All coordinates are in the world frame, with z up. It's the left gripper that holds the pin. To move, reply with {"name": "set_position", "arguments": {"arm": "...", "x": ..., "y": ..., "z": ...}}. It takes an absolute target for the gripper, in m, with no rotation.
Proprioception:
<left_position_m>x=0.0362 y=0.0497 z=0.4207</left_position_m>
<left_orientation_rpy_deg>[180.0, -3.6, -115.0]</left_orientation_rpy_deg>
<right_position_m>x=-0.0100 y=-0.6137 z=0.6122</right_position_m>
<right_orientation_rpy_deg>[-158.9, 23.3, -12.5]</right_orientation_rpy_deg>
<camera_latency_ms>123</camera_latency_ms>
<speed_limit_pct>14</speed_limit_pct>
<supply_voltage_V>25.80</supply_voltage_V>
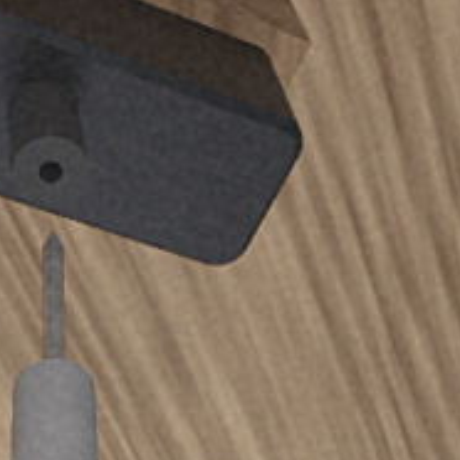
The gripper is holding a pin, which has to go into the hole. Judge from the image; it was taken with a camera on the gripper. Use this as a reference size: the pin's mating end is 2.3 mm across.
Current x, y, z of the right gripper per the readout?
x=-0.0100 y=-0.6137 z=0.6122

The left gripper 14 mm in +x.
{"name": "set_position", "arguments": {"arm": "left", "x": 0.0502, "y": 0.0497, "z": 0.4207}}

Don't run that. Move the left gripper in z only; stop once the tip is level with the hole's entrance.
{"name": "set_position", "arguments": {"arm": "left", "x": 0.0362, "y": 0.0497, "z": 0.4136}}
